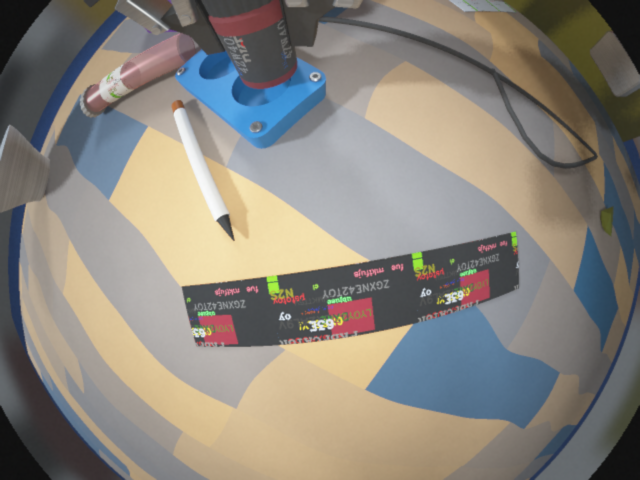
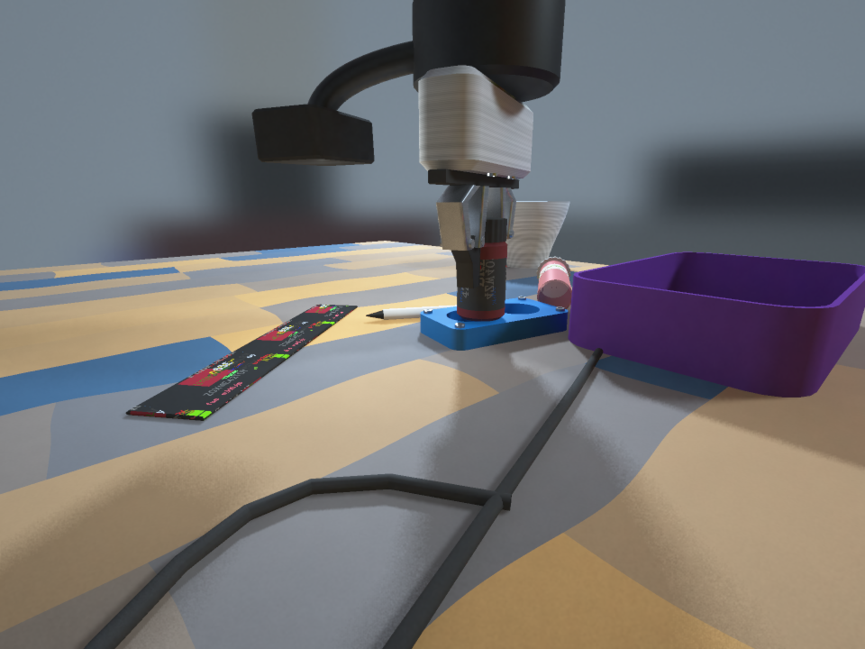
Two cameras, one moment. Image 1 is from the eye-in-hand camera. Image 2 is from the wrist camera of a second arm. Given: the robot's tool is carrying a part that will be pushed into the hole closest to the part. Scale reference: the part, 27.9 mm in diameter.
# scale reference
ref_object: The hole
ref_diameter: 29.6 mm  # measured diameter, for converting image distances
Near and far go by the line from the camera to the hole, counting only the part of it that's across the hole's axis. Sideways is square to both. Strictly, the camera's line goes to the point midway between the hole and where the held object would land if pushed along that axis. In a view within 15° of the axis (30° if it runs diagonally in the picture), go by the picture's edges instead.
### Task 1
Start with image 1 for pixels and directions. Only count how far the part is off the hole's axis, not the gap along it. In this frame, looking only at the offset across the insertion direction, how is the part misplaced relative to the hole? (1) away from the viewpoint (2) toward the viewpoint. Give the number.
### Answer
1
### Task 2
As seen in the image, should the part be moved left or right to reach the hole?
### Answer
Left
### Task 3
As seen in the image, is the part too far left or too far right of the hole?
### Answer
Too far right
